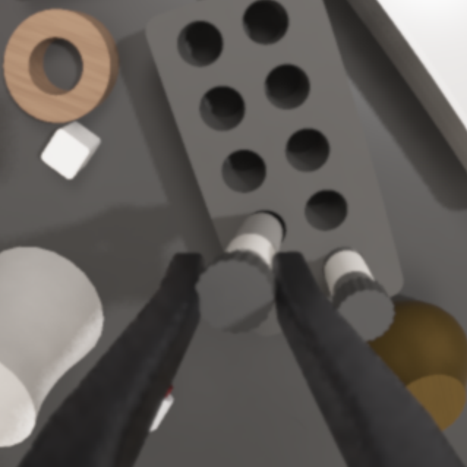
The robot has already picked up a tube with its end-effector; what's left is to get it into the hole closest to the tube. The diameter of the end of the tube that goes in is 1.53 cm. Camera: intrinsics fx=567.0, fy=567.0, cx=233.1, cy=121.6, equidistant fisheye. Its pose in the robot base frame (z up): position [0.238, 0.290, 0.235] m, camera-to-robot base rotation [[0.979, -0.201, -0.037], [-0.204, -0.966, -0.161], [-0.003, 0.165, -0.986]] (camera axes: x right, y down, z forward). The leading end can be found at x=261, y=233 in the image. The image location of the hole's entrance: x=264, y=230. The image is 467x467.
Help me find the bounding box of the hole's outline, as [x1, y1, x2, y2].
[242, 209, 286, 250]
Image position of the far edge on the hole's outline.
x=267, y=250
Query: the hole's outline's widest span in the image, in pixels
44
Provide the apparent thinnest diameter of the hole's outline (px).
41
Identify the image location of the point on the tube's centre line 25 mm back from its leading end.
x=254, y=250
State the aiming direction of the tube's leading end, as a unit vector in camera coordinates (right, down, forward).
[0.14, -0.03, 0.99]
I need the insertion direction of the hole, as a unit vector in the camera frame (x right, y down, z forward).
[0.00, -0.17, 0.99]
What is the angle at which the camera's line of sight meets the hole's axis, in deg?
21
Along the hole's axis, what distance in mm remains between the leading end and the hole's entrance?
2.4 mm
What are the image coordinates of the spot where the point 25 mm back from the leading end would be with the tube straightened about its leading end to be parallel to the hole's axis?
x=264, y=260
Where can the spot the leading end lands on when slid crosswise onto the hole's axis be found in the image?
x=264, y=233
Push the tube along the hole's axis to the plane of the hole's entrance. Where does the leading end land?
x=260, y=230
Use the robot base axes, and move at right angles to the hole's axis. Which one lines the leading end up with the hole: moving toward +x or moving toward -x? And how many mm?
1.3 mm +x
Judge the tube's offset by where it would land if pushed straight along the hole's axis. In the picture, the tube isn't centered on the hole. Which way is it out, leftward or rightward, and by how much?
Leftward, 1.3 mm
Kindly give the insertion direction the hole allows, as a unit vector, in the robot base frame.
[0.00, 0.00, -1.00]
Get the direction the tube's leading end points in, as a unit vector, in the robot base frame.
[0.10, -0.16, -0.98]
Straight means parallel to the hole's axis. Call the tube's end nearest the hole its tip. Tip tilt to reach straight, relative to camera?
9° toward the camera.
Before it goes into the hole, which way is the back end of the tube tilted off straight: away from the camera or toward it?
The back end is tilted 9° toward the camera.
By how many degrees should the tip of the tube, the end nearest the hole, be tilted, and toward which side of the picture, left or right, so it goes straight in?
7° to the left
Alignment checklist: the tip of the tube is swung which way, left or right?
right
